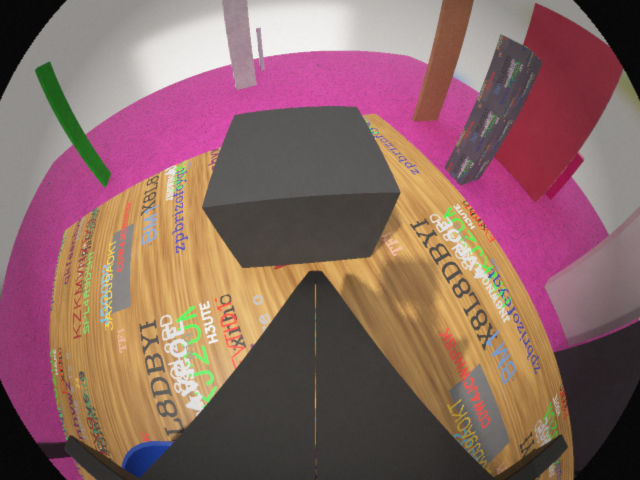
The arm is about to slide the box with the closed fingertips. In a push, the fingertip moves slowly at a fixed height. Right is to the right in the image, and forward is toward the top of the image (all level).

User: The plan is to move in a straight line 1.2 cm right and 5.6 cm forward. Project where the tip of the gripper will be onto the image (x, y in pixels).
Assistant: (336, 190)

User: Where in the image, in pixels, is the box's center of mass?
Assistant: (299, 180)

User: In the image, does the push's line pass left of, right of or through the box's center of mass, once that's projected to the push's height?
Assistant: Right of it

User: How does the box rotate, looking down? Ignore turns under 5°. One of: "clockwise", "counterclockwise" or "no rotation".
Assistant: counterclockwise
